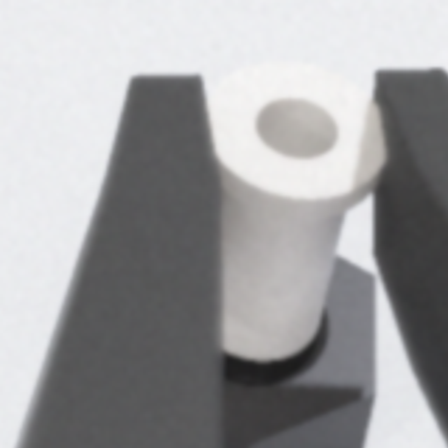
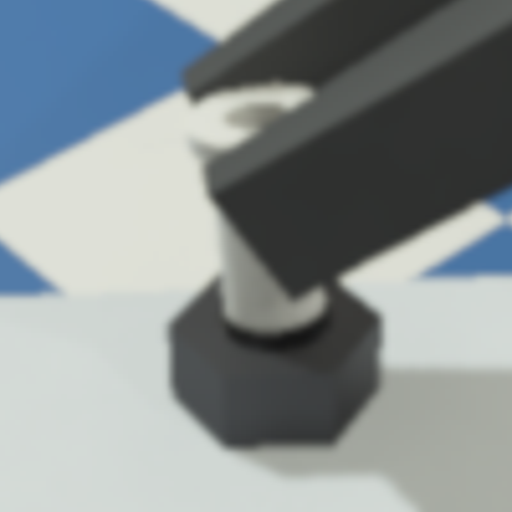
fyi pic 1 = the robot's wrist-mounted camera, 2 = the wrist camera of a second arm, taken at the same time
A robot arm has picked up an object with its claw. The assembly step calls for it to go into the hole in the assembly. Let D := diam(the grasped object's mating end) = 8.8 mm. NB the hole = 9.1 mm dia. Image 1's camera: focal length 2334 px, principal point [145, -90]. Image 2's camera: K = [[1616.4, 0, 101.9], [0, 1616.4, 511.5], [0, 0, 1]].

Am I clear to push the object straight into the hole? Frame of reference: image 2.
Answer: Not yet. Tilt the object's rear end 5 degrees to the right and 3 degrees nearer to the camera, pivoting on its leading end. Then push it straight in.
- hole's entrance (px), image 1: [254, 322]
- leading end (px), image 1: [255, 308]
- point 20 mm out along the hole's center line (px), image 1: [282, 142]
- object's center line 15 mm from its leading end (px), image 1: [289, 161]
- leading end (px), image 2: [274, 304]
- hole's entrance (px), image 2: [274, 319]
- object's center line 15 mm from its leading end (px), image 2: [259, 150]
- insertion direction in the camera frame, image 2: [0.07, 0.76, 0.65]
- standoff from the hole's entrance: 1.7 mm
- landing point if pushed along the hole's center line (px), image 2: [274, 320]
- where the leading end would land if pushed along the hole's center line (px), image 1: [253, 322]
